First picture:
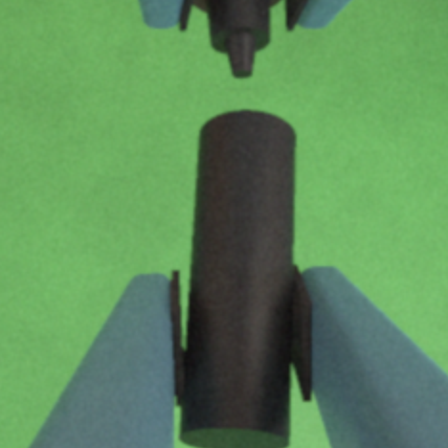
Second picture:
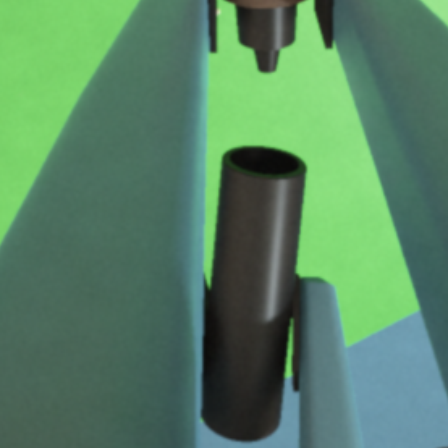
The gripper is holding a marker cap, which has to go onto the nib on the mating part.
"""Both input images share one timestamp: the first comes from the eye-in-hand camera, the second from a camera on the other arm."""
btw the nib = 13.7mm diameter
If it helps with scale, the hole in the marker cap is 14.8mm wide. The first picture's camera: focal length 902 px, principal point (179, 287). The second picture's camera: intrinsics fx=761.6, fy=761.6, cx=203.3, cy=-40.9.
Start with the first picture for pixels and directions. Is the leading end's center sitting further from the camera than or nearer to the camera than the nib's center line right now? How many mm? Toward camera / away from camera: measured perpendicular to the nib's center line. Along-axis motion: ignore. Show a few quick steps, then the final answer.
The first picture: leading end at (247, 135), nib at (242, 74)
The second picture: leading end at (264, 160), nib at (267, 69)
Let g be the gap along the axis, d the offset away from the first picture's camera, and s the offset to the right in the first picture
s ≈ 0.3 mm
In the first picture it looks 11.1 mm out along the axis: 0.91 g + 0.42 d = 11.1
In the second picture it looks 19.0 mm out along the axis: 0.91 g - 0.42 d + 0.05 s = 19.0
Solving: g = 16.5 mm, d = -9.4 mm
Final answer: Nearer, 9.4 mm
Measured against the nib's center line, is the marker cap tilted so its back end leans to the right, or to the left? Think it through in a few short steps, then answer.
Leading end at (247, 135)
50 mm back along its center line: (236, 397)
If it were straight, that would be at (262, 406)
The difference has a component of 25.5 px to the left
At about 5.91 px/mm, that's 25.5 / 5.91 = 4.3 mm
Its back end leans asin(4.3 / 50) = 5° that way, so its leading end points to the right
Final answer: Left
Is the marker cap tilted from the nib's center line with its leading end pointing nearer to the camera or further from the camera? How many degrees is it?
Further, 11°
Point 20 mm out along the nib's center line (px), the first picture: (247, 169)
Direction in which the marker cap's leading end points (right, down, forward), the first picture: [0.07, -0.92, 0.37]
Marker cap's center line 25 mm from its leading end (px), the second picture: (253, 272)
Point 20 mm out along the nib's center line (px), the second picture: (268, 151)
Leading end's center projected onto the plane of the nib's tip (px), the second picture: (263, 89)
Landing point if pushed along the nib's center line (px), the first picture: (242, 53)
